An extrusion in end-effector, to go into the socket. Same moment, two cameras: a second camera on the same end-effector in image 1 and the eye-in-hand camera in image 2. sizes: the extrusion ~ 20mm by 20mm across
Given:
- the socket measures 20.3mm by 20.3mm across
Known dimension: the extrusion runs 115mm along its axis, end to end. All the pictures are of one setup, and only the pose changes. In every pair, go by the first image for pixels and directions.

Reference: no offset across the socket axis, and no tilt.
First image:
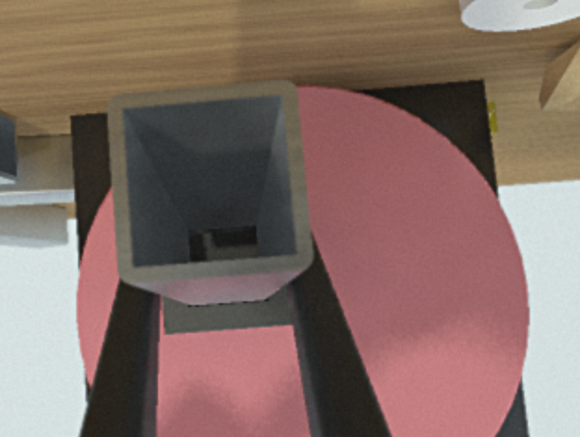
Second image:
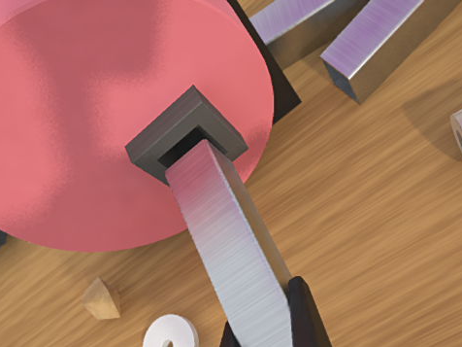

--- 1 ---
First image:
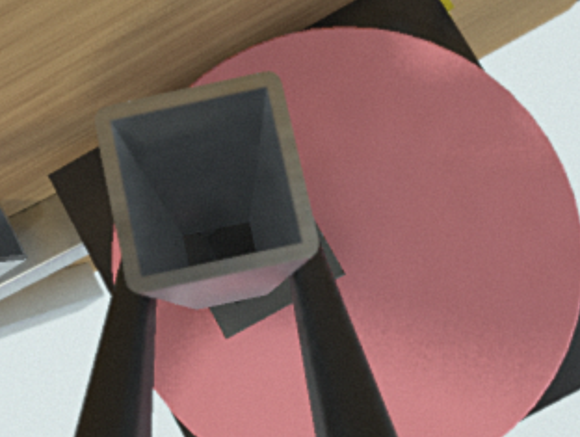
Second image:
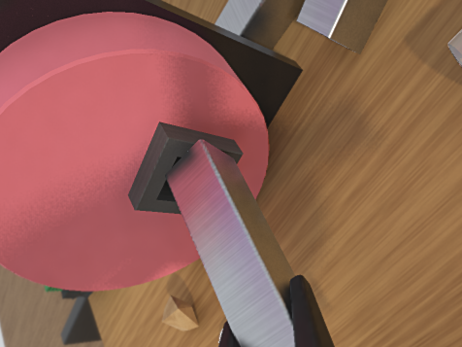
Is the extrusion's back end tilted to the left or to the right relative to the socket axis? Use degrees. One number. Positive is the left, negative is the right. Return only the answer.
-4.2
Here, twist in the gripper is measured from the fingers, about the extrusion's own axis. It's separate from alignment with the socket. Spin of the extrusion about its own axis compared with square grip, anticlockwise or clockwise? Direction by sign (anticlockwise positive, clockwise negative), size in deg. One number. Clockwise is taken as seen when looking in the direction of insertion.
7.5
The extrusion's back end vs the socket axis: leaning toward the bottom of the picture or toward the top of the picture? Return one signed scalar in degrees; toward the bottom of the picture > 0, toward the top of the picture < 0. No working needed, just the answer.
-1.9
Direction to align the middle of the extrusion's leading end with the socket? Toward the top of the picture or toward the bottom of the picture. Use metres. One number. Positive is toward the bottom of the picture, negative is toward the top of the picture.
-0.004
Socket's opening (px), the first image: (252, 247)
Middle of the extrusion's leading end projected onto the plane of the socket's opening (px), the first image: (223, 262)

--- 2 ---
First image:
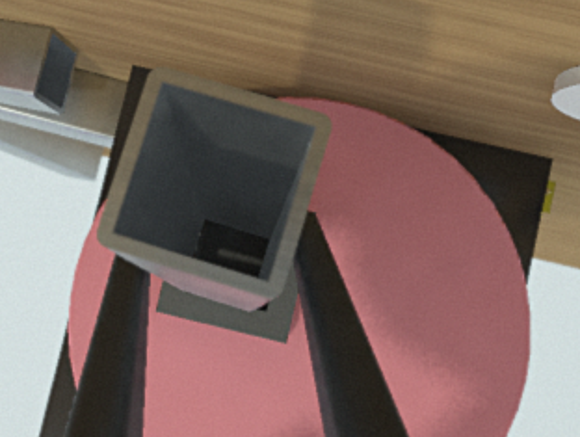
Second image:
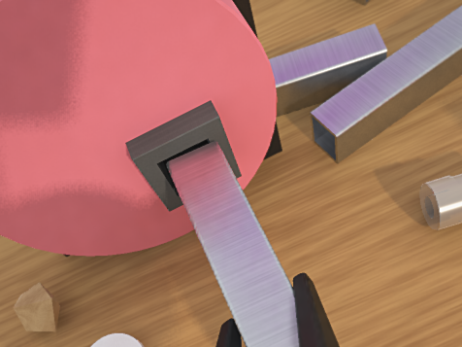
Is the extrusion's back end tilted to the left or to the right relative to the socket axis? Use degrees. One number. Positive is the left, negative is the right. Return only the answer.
0.0
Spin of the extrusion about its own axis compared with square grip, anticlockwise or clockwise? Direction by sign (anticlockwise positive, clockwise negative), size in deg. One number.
-21.9
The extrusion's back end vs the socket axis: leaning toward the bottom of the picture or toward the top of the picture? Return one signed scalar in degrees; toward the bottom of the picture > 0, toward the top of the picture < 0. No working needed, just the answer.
-2.0
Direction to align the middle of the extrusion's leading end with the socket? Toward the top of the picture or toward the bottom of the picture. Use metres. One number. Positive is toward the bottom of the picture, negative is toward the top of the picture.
0.000
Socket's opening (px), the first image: (235, 262)
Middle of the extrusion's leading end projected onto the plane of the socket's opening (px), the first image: (227, 262)

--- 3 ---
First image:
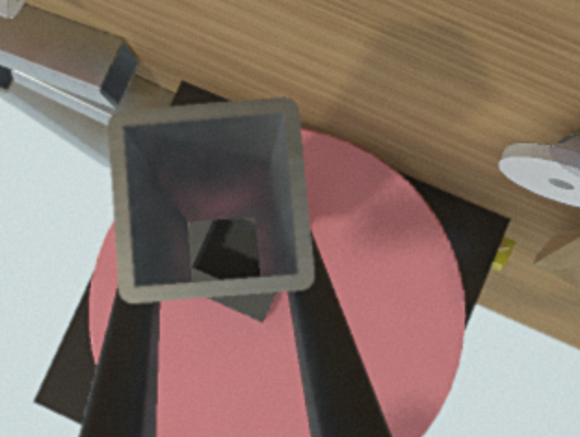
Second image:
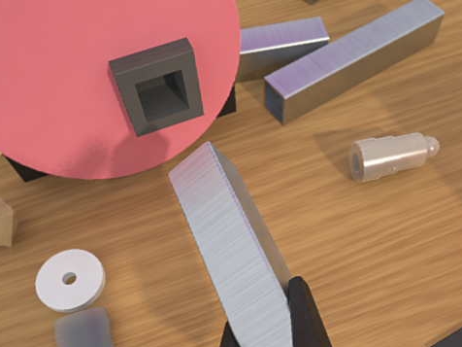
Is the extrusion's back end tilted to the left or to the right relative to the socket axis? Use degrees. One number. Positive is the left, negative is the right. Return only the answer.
-0.1
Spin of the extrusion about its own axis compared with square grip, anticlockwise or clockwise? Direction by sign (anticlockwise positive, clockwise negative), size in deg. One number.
0.0
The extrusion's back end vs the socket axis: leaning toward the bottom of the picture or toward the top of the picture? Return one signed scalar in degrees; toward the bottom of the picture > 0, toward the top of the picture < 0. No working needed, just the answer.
2.0
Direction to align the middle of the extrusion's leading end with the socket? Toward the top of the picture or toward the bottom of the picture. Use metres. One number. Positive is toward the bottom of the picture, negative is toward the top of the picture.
-0.005
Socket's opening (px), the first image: (235, 250)
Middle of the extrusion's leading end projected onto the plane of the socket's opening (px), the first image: (226, 266)

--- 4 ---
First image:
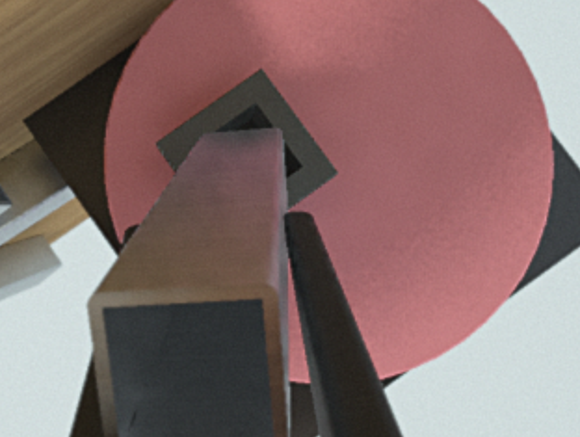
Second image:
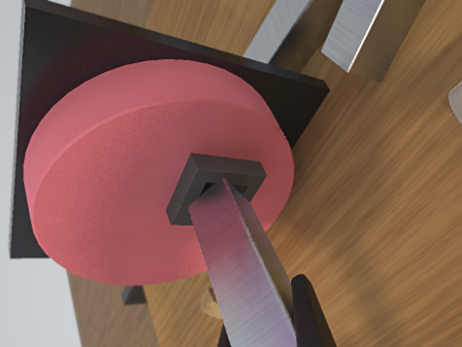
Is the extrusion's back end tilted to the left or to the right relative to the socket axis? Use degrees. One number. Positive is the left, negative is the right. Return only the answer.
5.1
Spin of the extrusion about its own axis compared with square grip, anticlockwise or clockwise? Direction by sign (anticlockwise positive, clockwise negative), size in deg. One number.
0.5
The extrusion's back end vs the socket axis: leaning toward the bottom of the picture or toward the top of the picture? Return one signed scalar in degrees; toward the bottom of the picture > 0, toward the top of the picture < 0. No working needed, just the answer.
19.0
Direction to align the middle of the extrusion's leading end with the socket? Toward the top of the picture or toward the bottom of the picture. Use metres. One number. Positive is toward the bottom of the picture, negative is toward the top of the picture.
-0.004
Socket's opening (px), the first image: (246, 157)
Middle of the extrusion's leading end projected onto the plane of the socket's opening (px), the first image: (242, 174)

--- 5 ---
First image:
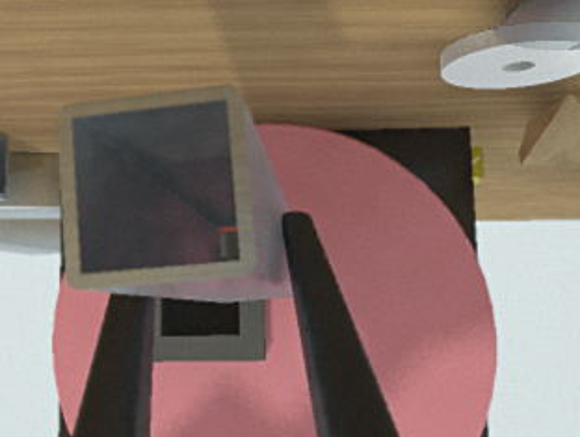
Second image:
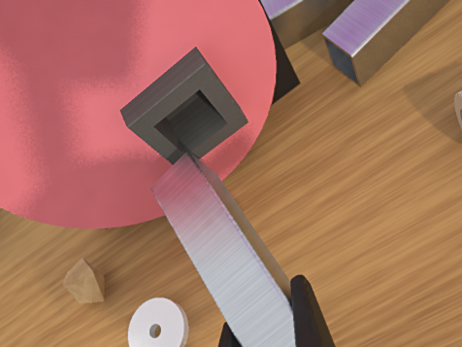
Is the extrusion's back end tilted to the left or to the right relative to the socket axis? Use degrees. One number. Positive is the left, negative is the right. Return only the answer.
6.7
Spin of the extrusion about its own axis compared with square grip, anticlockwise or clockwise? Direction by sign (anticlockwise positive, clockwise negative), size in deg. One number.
0.0
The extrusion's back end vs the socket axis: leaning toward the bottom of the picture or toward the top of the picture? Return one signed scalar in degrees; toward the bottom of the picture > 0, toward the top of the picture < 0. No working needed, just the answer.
1.0
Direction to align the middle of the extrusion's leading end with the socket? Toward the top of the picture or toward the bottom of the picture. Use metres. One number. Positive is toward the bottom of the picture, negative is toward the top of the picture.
0.009
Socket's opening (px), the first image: (199, 296)
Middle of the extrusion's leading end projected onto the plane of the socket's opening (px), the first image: (254, 262)
